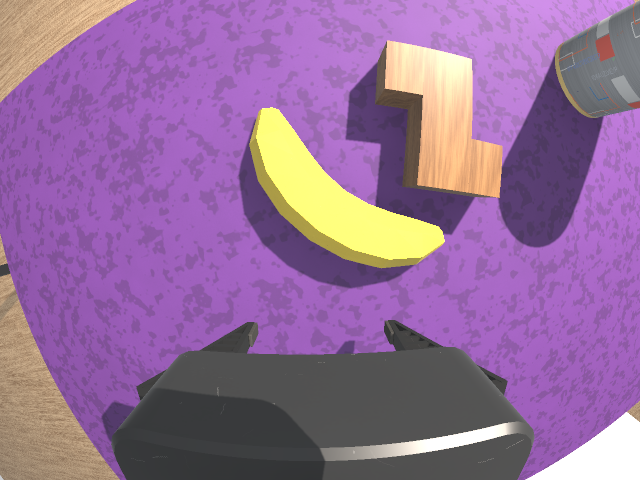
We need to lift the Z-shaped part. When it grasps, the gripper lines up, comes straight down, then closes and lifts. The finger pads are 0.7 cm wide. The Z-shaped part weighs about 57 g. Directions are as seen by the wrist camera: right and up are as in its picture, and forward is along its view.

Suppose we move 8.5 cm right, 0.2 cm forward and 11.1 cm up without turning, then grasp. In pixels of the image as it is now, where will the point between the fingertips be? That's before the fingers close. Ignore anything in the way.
[467, 126]

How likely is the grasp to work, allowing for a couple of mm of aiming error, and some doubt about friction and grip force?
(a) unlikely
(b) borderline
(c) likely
b

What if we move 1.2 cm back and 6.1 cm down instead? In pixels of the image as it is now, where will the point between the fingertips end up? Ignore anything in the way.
[321, 437]

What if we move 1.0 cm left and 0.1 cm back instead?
[300, 328]

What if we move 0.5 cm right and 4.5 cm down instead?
[329, 403]

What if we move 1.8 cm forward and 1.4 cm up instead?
[321, 296]

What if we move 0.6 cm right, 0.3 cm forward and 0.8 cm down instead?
[332, 341]
